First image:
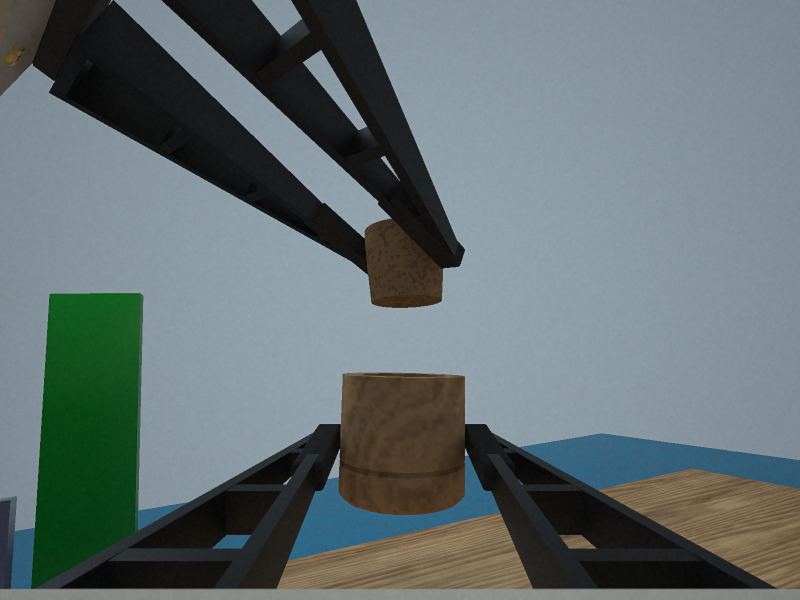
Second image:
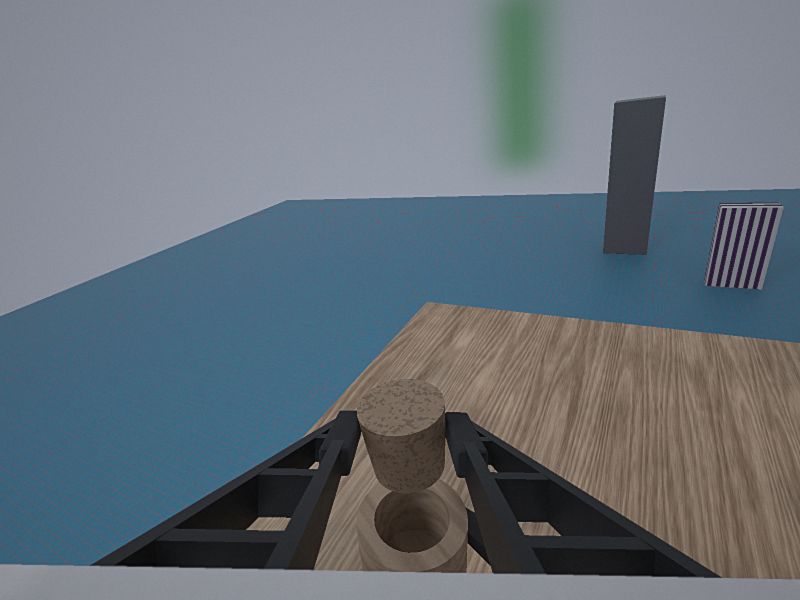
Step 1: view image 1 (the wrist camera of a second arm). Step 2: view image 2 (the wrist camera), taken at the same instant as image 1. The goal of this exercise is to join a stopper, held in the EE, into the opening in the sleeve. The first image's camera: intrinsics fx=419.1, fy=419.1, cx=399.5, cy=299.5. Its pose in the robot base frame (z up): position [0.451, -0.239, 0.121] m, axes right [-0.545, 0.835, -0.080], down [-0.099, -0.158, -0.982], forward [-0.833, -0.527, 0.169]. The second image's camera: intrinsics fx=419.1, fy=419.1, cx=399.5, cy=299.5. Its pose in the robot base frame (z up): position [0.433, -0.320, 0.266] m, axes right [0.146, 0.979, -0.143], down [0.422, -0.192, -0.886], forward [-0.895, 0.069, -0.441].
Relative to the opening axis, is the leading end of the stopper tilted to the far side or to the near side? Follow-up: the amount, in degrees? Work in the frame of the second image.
0°
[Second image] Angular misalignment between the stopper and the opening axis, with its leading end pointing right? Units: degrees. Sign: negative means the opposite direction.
+4
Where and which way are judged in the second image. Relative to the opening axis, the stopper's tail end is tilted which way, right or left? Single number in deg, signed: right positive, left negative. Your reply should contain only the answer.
-4
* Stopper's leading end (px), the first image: (406, 301)
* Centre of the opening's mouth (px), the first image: (403, 374)
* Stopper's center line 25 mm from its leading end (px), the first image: (404, 236)
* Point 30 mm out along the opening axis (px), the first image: (405, 291)
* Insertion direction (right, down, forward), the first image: [-0.02, 0.99, -0.14]
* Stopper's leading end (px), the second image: (409, 464)
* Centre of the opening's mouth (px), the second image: (411, 516)
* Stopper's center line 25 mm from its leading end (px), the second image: (401, 408)
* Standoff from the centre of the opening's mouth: 26.3 mm
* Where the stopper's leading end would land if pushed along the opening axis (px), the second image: (411, 514)
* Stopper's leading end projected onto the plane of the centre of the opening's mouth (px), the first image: (405, 374)
